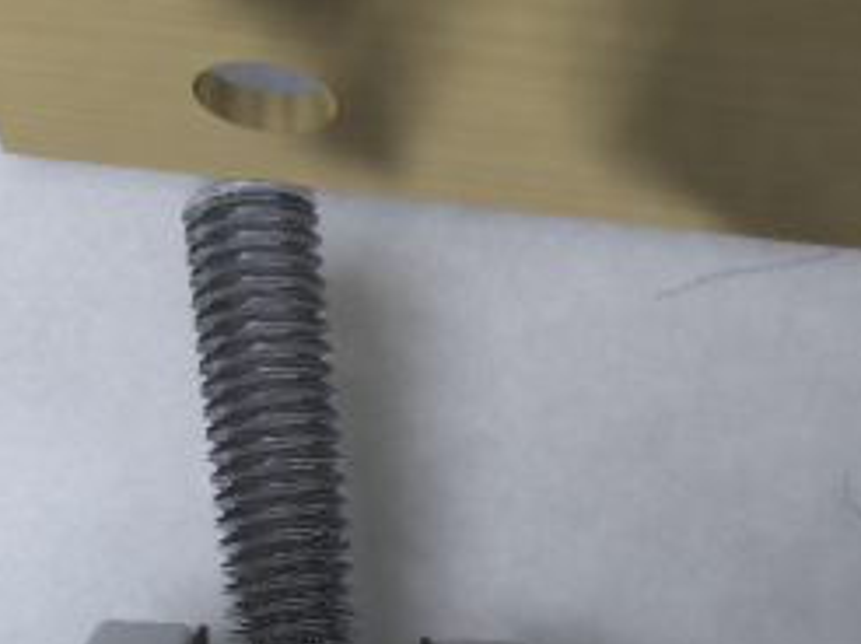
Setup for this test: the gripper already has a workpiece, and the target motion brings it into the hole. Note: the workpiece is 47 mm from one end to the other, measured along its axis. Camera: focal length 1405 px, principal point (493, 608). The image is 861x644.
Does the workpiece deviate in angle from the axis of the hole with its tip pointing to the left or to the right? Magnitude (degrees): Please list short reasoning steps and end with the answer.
Tip at (249, 201)
30 mm back along its center line: (292, 613)
If it were straight, that would be at (213, 611)
The difference has a component of 79.1 px to the right
At about 14.37 px/mm, that's 79.1 / 14.37 = 5.5 mm
Its tail end leans asin(5.5 / 30) = 11° that way, so its tip points to the left
So: 11° left
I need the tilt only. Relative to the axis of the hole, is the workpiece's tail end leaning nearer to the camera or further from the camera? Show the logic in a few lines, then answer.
If it were straight, the workpiece would be seen about 67° from end-on
It's seen about 71° from end-on
Its tail end leans 71 - 67 = 4° further from the camera, so its tip points nearer to the camera
So: Further
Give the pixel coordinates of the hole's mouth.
(265, 98)
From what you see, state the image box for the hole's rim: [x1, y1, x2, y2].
[192, 61, 336, 132]
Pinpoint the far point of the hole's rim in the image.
(262, 131)
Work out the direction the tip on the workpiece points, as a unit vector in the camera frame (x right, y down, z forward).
[-0.11, -0.99, 0.04]
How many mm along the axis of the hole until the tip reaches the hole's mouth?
8.2 mm
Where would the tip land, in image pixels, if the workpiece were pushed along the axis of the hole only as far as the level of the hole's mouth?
(258, 95)
